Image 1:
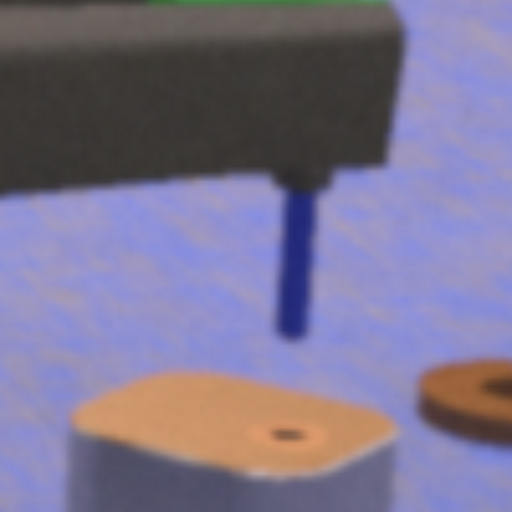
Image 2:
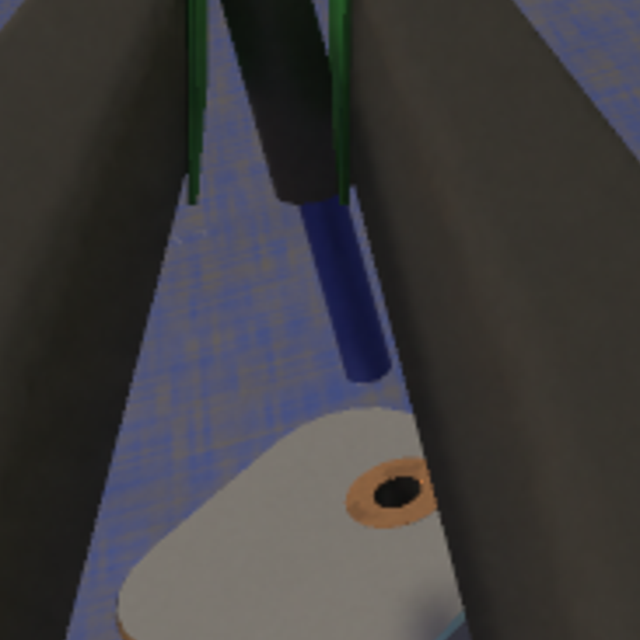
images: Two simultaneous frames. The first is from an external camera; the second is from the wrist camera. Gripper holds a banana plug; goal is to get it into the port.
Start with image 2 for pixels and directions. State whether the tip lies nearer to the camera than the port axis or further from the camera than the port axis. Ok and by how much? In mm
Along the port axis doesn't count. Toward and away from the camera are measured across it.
Nearer, 0.6 mm
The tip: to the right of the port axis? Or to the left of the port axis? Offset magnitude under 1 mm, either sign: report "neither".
neither
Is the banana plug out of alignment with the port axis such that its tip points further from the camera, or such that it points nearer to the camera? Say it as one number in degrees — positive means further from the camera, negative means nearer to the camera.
0
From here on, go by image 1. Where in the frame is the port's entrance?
[287, 435]
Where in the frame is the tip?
[290, 338]
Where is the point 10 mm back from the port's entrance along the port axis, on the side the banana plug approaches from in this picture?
[293, 351]
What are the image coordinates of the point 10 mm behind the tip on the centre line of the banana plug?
[296, 253]
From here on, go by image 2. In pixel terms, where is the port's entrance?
[397, 492]
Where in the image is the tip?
[370, 375]
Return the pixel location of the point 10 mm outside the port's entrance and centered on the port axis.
[369, 389]
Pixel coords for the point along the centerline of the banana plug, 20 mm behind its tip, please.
[310, 160]
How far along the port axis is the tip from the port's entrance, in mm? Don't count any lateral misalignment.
11.6 mm
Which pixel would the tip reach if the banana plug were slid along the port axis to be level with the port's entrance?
[403, 494]
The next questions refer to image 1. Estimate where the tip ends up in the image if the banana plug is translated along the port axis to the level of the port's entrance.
[284, 436]
